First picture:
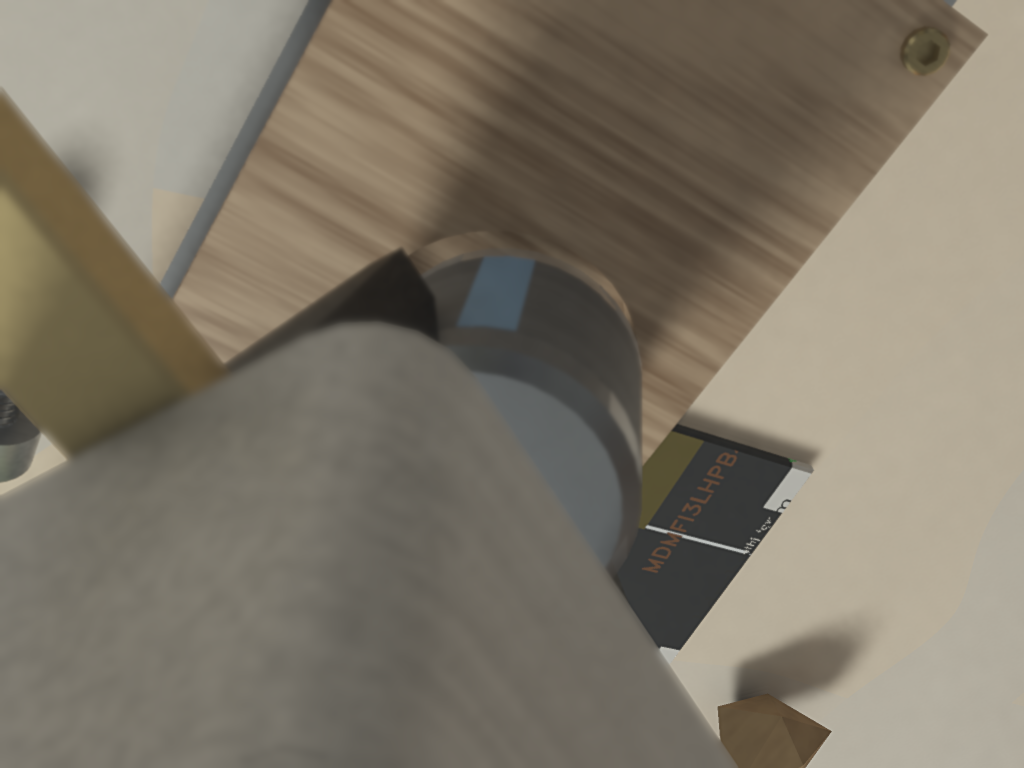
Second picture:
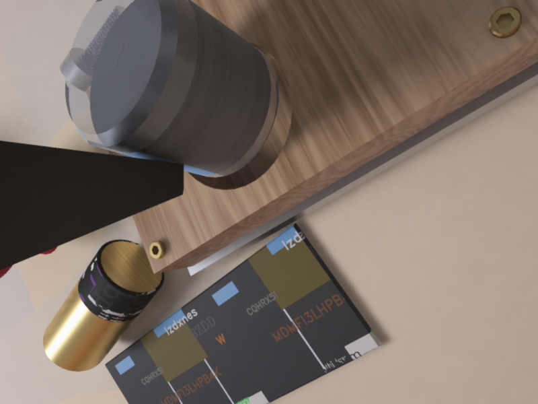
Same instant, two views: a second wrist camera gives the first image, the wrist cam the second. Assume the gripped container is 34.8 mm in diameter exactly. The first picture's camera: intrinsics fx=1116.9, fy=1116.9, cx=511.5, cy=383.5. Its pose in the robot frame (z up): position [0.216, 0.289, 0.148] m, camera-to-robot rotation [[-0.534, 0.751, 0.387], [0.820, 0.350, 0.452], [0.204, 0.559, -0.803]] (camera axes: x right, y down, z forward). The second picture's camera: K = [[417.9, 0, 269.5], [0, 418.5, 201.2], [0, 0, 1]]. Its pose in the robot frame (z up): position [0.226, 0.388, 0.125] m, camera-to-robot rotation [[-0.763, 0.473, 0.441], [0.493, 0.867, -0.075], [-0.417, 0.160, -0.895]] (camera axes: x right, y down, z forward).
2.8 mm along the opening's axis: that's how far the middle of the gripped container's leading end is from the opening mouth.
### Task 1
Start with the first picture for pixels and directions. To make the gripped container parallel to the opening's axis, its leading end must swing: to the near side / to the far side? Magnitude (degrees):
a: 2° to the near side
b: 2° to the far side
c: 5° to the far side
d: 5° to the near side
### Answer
d
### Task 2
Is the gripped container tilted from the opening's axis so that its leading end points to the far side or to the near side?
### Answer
Far side
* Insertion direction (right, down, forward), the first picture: [-0.05, -0.49, 0.87]
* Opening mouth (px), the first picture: (492, 368)
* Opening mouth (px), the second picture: (226, 116)
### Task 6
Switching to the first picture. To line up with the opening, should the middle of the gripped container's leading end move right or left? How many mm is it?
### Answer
Left, 2.3 mm
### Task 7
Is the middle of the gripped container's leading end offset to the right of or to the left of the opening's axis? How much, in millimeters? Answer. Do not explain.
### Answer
Right, 2.3 mm
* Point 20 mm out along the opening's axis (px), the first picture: (498, 448)
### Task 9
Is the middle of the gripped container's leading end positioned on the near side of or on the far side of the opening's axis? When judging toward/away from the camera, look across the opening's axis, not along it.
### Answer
Near side
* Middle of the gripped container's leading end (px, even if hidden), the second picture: (227, 112)
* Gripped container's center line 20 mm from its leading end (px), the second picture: (168, 84)
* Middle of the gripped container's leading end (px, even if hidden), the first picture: (509, 369)
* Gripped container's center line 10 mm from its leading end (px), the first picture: (500, 402)
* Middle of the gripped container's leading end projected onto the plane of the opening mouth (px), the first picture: (508, 359)
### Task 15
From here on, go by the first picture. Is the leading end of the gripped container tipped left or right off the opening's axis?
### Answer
Right
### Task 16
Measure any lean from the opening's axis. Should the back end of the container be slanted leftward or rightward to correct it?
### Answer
It should be slanted rightward.
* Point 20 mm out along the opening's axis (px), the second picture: (174, 100)
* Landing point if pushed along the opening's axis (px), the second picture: (234, 114)
